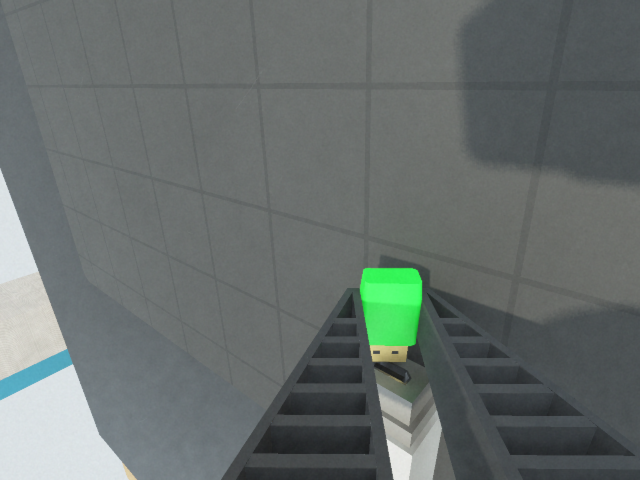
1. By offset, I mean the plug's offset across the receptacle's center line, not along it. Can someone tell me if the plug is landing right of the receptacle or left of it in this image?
It's landing left of it.
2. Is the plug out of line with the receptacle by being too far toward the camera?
No
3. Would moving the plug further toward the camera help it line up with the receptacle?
Yes
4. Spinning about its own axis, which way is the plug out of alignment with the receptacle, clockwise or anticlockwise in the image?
It's out anticlockwise.
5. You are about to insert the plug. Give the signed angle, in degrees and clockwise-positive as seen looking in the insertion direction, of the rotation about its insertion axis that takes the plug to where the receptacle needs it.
+40°
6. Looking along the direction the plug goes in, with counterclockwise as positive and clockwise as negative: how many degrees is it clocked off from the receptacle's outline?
40°
